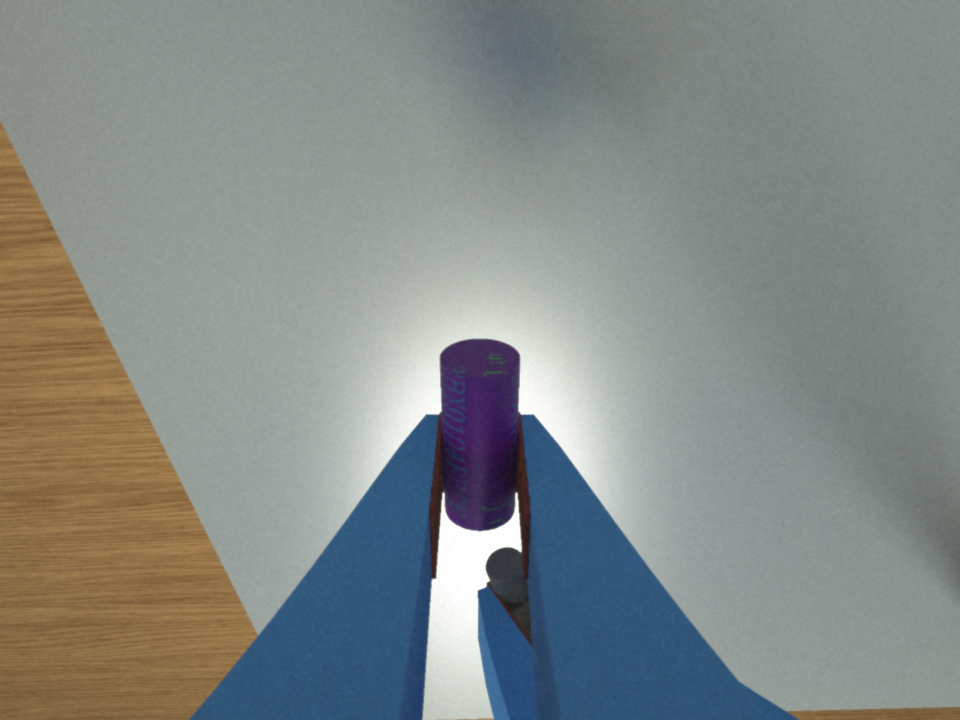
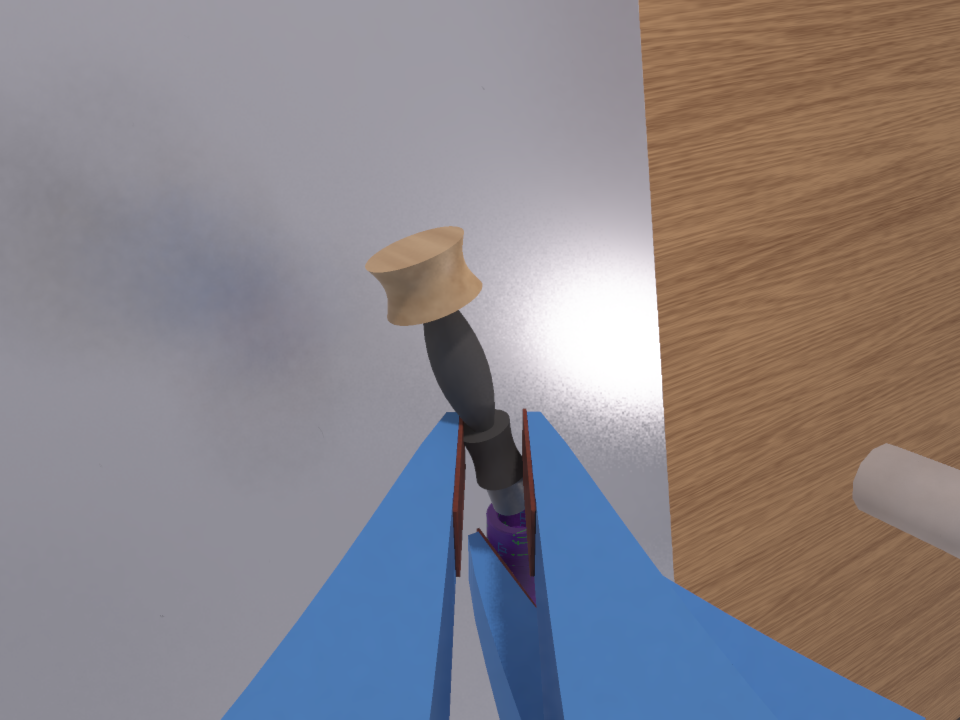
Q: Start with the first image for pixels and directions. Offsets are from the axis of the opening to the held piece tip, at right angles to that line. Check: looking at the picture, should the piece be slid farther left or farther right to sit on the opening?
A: Farther left
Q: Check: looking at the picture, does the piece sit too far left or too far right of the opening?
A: Too far right
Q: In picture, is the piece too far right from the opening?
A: Yes
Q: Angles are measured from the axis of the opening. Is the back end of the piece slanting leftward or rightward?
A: It slants rightward.
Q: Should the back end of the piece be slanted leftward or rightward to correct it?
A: It should be slanted leftward.
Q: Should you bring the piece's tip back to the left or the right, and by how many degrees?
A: The right, 15°
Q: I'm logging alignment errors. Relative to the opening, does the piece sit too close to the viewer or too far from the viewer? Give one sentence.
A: It sits too close to the viewer.
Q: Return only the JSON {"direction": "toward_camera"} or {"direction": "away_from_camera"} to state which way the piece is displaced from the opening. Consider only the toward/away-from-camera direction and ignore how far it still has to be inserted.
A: {"direction": "toward_camera"}
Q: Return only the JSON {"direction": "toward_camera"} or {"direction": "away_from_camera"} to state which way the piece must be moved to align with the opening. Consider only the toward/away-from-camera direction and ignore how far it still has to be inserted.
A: {"direction": "away_from_camera"}
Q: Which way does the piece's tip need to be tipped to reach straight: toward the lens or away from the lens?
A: Away from the lens, by 8°.
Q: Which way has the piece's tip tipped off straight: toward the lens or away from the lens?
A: Toward the lens, by 8°.
